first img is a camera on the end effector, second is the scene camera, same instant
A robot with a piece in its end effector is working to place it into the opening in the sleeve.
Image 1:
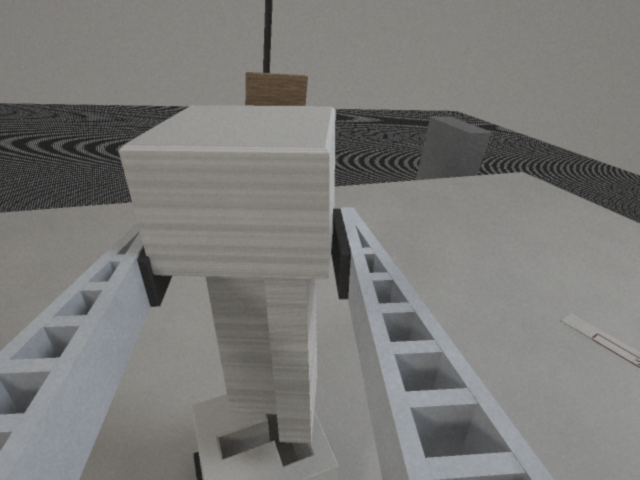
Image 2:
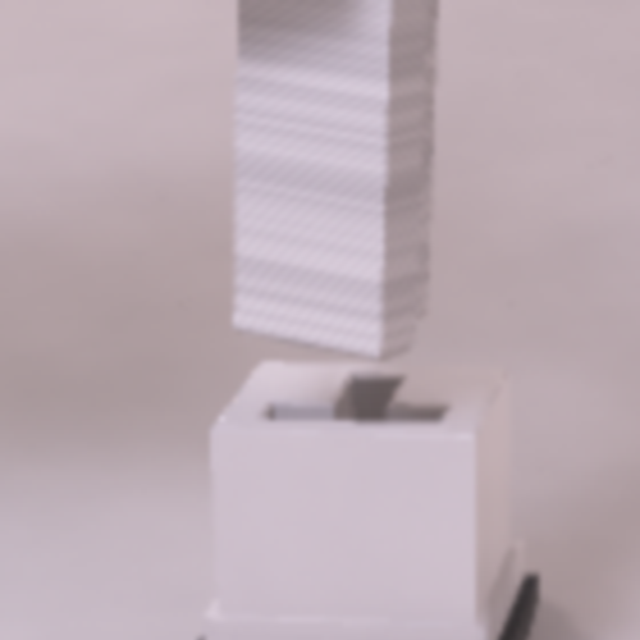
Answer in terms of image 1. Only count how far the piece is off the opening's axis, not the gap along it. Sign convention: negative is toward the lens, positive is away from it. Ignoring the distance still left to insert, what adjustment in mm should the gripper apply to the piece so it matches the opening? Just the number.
-1

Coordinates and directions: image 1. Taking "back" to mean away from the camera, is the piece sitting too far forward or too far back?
too far back

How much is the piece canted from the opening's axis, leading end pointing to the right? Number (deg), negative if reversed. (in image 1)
+1

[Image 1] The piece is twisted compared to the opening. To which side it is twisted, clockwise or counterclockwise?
Clockwise

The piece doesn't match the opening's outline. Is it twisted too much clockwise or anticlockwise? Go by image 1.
clockwise

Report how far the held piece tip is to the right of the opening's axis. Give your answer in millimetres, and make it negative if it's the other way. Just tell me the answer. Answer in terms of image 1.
+6

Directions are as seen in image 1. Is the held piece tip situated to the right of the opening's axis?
Yes

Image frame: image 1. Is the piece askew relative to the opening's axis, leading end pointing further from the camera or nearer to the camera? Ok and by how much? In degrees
3° nearer

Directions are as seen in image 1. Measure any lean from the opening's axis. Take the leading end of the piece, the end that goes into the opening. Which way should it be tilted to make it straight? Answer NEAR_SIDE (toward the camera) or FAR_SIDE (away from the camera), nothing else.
FAR_SIDE
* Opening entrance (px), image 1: [260, 432]
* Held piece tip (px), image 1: [273, 406]
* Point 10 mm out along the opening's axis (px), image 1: [258, 415]
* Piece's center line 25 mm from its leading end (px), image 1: [268, 354]
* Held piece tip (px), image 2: [357, 333]
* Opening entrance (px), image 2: [363, 397]
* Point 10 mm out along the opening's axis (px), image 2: [362, 337]
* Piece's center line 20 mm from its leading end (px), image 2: [360, 210]
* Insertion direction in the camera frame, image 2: [0.01, 0.90, 0.44]
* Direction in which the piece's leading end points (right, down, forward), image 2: [-0.03, 0.90, 0.44]
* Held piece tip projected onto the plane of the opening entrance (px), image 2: [358, 406]
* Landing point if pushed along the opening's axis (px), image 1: [275, 426]
